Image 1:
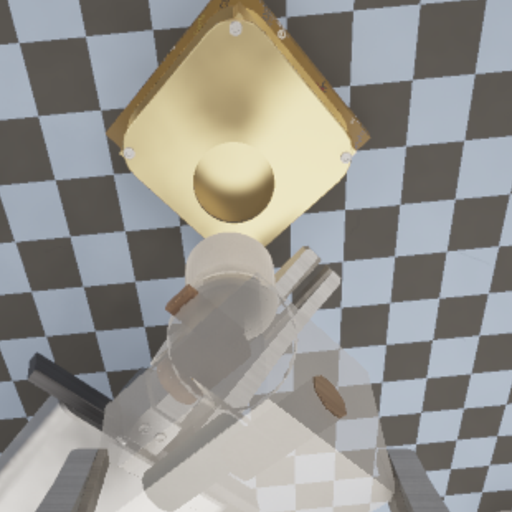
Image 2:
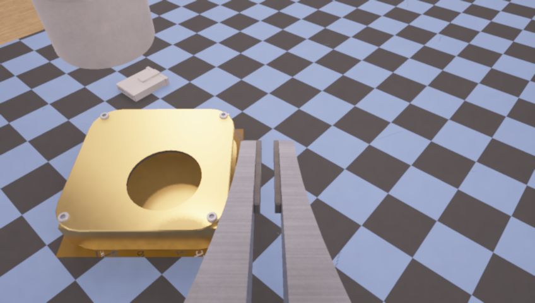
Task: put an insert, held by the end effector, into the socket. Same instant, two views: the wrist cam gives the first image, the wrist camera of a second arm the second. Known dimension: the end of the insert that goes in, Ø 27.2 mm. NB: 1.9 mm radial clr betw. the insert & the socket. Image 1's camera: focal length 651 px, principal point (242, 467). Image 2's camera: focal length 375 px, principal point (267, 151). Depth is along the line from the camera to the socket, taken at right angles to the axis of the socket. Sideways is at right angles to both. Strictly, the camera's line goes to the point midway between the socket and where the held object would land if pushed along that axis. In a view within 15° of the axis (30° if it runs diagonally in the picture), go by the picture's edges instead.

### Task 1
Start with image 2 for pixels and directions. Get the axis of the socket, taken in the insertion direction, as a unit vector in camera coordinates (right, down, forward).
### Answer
[0.01, 0.65, 0.76]
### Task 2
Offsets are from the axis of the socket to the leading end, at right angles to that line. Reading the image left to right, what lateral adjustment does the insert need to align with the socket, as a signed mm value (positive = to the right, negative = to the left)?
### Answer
+1.5 mm
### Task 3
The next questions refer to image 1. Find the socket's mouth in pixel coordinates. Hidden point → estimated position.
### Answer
(233, 184)
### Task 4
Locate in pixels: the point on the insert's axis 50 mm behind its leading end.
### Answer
(233, 375)
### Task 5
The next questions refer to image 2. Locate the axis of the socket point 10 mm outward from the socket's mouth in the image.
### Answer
(158, 163)
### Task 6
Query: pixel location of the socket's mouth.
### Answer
(164, 178)
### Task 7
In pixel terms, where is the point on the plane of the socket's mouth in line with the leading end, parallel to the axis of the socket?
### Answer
(159, 176)
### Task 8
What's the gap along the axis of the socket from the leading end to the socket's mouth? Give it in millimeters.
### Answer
64.5 mm
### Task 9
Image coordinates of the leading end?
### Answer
(107, 41)
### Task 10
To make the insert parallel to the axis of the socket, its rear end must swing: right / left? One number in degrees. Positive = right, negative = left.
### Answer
-2
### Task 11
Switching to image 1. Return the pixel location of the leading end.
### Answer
(229, 270)
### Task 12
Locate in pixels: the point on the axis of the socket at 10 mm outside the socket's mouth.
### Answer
(233, 197)
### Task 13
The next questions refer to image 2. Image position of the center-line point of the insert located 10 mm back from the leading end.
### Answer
(95, 8)
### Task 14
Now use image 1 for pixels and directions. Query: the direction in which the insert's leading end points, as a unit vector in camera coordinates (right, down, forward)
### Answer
[-0.04, -0.74, 0.67]
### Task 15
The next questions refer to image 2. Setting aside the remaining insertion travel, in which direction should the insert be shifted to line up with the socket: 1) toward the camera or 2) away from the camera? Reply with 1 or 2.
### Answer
1
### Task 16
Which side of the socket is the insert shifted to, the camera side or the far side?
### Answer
The far side, 2.1 mm.
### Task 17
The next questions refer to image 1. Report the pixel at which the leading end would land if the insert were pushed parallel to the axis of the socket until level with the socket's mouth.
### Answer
(231, 178)
